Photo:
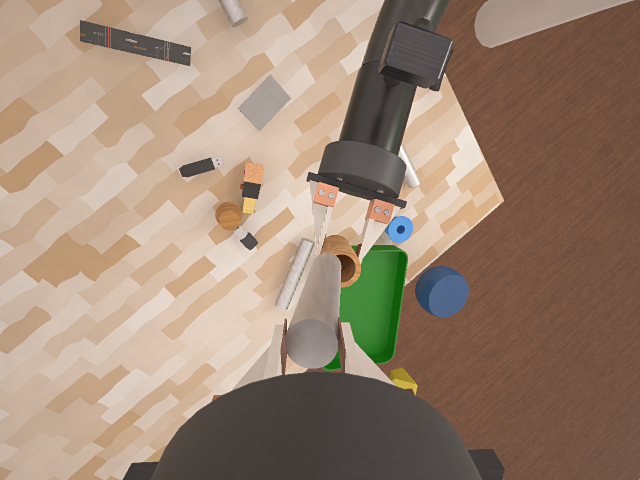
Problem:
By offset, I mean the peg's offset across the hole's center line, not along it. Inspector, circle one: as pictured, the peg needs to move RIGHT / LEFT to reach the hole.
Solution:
Right
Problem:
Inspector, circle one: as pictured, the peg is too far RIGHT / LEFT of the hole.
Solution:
Left
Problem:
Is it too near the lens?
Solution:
Yes
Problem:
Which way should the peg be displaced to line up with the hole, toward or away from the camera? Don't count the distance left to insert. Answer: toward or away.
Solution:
away
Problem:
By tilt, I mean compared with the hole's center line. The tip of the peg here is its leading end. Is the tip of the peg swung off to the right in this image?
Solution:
Yes.
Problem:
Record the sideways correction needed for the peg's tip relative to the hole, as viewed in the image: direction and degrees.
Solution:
Left, 6°
